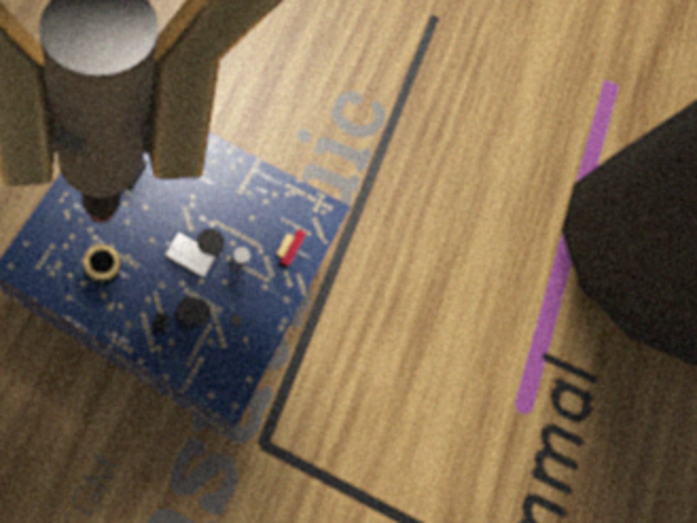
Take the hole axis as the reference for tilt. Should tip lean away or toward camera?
away
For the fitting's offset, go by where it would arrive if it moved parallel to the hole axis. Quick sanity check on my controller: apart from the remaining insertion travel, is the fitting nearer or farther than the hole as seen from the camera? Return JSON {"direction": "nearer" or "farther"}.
{"direction": "farther"}
